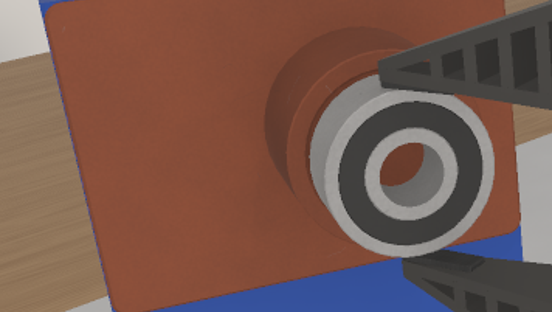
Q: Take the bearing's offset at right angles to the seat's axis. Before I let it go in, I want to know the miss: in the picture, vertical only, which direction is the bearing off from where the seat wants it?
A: Up

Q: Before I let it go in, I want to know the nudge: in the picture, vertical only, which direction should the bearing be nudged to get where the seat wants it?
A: Down

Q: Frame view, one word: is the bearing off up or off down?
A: up

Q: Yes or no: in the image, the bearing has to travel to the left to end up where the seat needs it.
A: No
